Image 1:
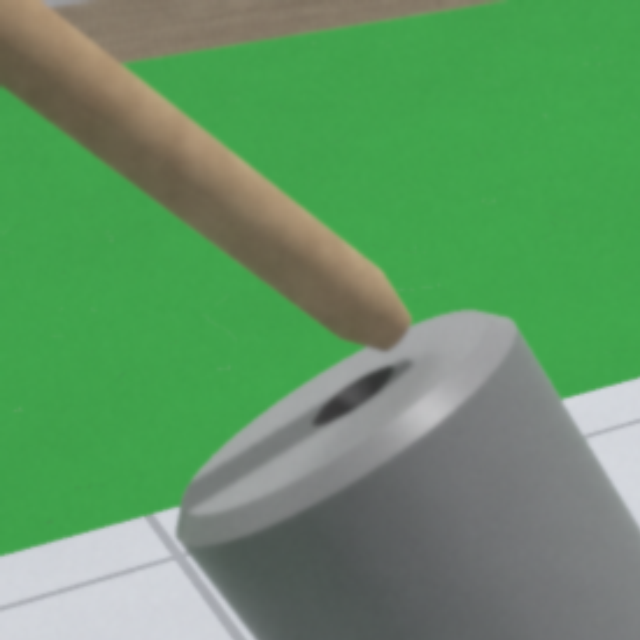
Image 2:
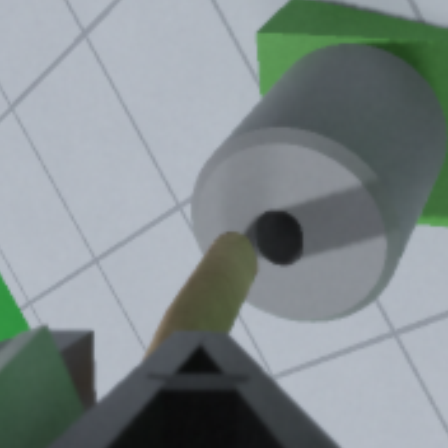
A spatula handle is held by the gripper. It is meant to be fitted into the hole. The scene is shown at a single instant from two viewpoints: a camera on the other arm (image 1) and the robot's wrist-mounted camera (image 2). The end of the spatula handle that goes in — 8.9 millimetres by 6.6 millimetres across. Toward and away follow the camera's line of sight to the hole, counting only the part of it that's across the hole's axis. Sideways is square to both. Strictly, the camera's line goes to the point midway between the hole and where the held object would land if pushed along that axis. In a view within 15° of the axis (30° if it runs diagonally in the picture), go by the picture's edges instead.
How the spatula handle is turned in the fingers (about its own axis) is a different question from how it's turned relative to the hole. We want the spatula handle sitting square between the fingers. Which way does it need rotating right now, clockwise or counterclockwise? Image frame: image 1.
It needs rotating clockwise, by 20.4°.
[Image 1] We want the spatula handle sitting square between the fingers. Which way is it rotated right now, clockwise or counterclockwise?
Right now it's rotated counterclockwise, by 20.4°.
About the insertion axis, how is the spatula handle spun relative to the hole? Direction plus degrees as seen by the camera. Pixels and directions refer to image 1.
CCW 20.4°
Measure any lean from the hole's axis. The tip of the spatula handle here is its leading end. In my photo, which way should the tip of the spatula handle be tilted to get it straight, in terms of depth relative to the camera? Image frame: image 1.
Toward the camera
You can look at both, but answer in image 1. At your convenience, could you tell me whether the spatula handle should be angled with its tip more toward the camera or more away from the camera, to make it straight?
Toward
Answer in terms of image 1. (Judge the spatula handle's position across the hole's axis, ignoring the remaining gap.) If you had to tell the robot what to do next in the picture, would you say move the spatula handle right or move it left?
I'd say move it left.
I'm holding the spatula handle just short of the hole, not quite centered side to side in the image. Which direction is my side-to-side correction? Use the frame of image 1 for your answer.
Leftward.
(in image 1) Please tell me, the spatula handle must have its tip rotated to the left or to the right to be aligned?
To the left.
